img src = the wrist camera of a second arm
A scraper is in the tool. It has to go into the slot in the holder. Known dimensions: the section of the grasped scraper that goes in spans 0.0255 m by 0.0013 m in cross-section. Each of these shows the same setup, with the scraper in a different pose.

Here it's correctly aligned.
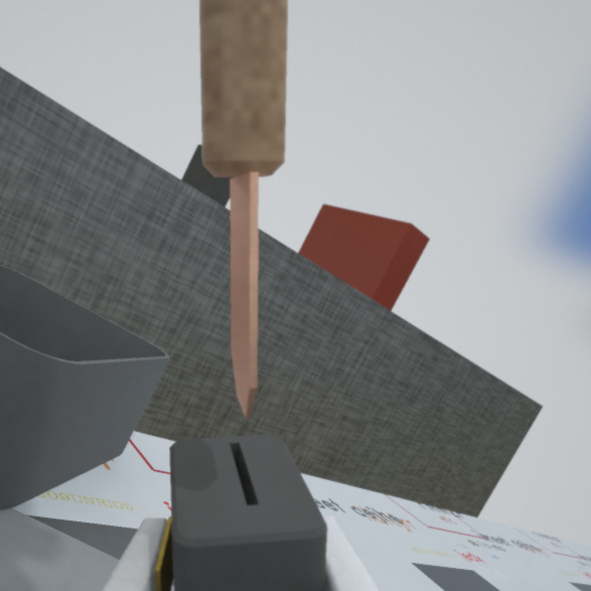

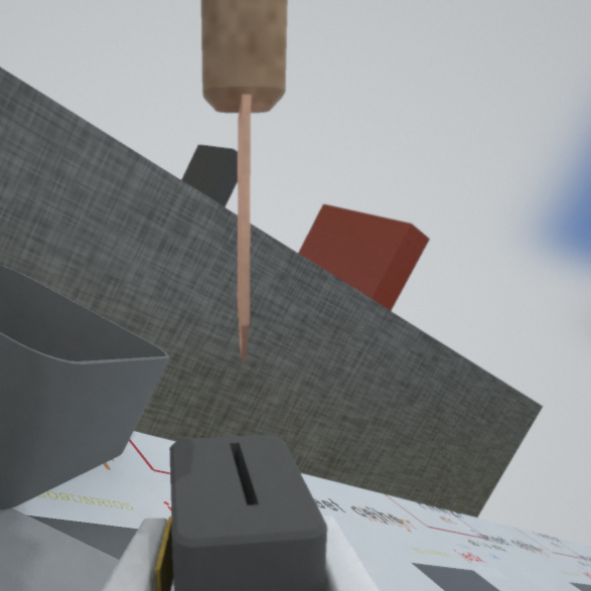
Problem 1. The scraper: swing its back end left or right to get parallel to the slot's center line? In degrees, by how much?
Left, 0.2°
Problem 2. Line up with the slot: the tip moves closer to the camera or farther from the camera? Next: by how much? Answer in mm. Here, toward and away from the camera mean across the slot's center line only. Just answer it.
Closer, 0.3 mm

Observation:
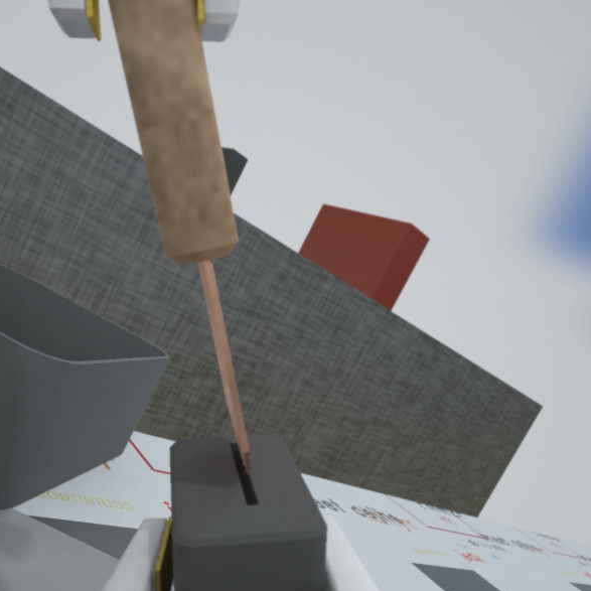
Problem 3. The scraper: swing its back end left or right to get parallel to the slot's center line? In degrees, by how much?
Right, 10.4°
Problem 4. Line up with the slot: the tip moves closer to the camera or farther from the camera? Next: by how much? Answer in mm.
Closer, 4.3 mm

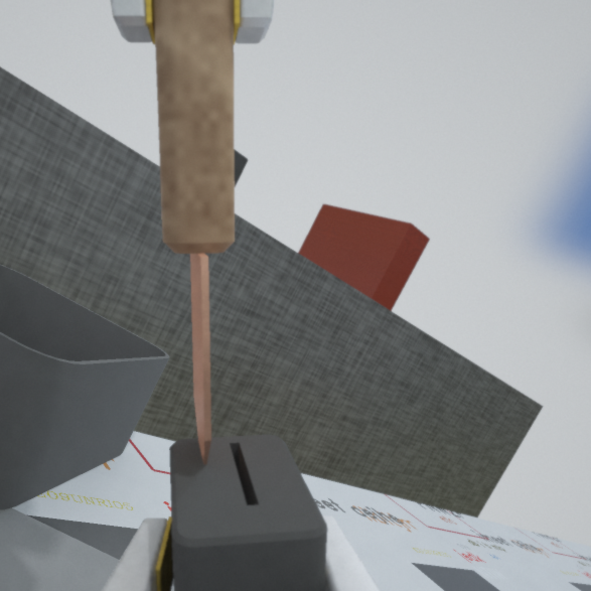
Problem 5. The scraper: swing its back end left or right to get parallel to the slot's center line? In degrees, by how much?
0.0°
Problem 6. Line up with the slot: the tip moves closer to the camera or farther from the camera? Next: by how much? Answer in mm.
Closer, 8.5 mm

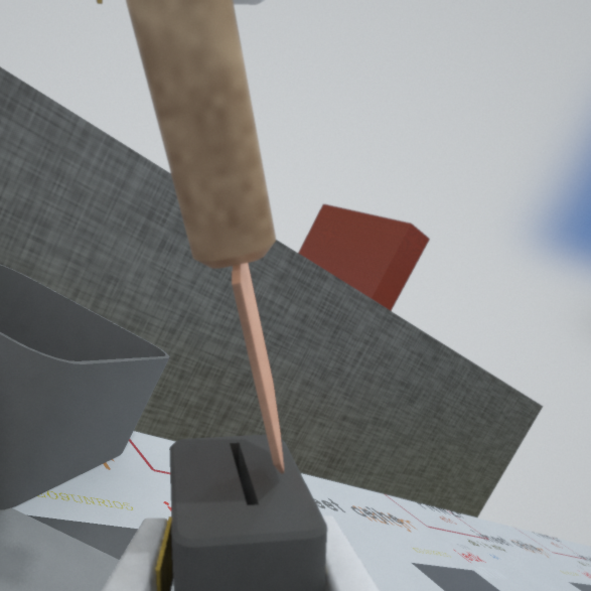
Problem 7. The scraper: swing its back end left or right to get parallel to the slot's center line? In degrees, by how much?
Right, 11.2°
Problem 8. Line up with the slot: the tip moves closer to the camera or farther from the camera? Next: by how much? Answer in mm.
Closer, 1.5 mm

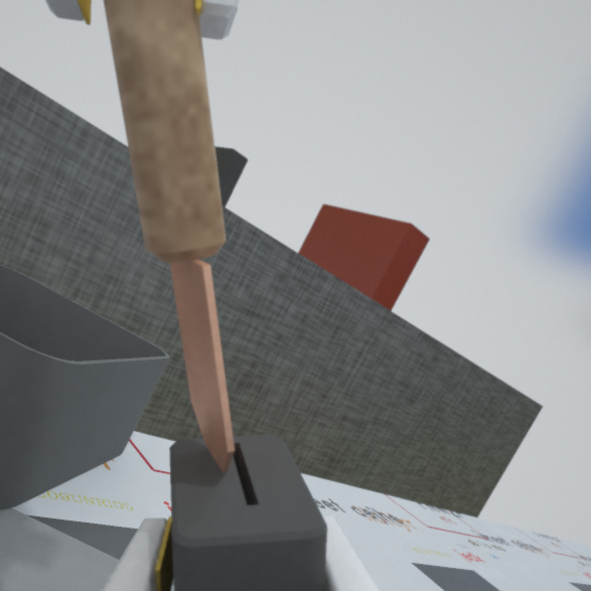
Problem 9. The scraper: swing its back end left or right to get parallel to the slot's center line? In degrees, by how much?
Right, 6.4°
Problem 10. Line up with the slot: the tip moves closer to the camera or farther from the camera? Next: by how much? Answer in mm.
Closer, 4.7 mm

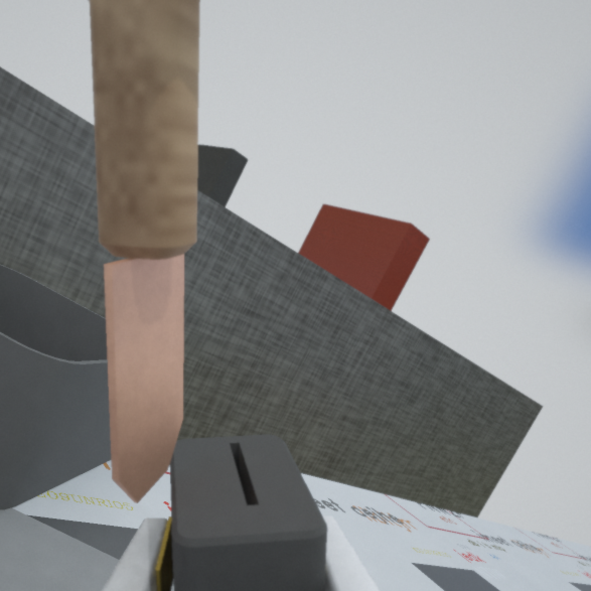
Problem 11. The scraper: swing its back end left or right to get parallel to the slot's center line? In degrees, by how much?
Left, 2.1°
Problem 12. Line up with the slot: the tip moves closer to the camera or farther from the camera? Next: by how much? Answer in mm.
Farther, 7.3 mm

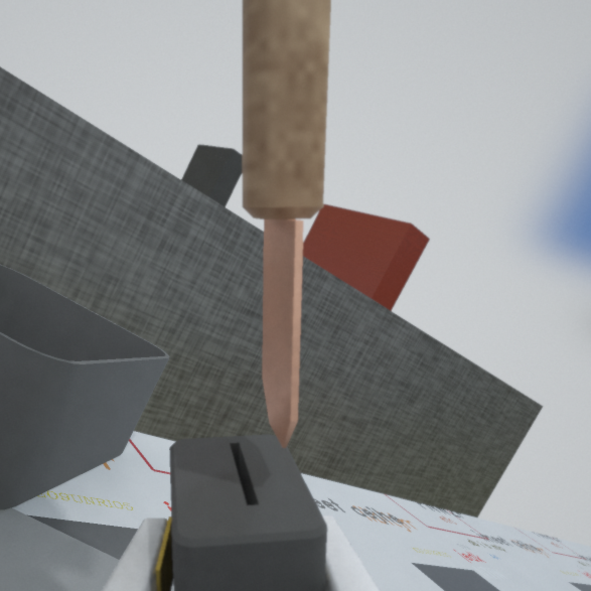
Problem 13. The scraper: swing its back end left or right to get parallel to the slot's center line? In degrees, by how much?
0.0°
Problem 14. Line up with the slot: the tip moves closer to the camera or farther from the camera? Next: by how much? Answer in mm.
Closer, 3.2 mm
